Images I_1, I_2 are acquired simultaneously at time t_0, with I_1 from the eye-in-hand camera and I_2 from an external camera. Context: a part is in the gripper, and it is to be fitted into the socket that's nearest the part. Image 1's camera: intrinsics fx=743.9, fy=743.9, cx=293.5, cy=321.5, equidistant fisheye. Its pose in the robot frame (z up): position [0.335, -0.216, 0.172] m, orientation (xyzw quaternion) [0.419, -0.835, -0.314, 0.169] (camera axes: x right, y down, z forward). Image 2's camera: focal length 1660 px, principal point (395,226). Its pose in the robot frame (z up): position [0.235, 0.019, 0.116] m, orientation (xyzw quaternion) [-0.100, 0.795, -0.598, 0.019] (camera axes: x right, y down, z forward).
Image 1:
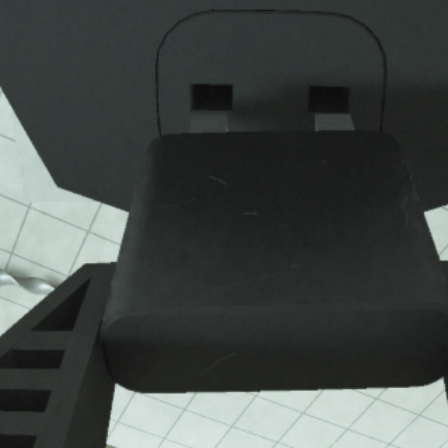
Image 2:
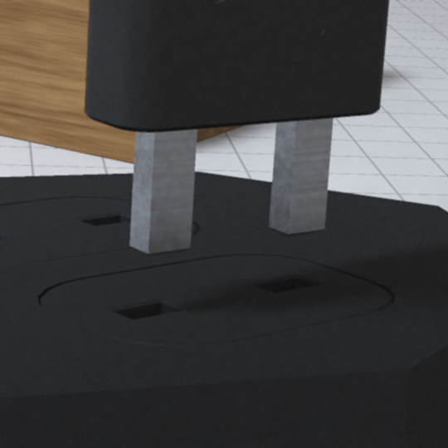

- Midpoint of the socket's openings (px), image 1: (270,98)
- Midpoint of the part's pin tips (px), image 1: (271,123)
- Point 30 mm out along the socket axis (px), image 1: (269,166)
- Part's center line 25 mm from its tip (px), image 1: (274,192)
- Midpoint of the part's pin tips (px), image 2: (230,240)
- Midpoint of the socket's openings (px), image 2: (219,295)
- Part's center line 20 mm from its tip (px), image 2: (240,87)
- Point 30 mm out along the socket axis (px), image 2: (222,67)
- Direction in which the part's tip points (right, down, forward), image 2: [-0.09, 0.97, 0.25]
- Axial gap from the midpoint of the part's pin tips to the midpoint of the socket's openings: 7.8 mm
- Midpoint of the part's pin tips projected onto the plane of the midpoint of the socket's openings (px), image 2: (229,298)
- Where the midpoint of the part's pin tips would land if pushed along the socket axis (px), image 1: (271,108)
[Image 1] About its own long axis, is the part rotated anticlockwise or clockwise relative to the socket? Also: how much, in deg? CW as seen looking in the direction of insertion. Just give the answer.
2° anticlockwise
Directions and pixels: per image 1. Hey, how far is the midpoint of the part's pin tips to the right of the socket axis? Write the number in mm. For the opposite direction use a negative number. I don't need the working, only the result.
0.2
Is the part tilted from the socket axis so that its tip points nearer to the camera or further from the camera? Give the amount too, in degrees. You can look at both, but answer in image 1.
3° nearer
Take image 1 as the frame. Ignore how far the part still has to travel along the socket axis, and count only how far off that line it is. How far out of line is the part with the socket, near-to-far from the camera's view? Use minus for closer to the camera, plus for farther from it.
+2.0 mm
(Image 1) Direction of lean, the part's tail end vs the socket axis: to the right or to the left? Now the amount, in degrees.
1° right
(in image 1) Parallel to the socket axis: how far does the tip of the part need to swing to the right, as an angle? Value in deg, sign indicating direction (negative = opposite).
1
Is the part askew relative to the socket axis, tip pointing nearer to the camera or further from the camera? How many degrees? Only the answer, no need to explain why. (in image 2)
1° further
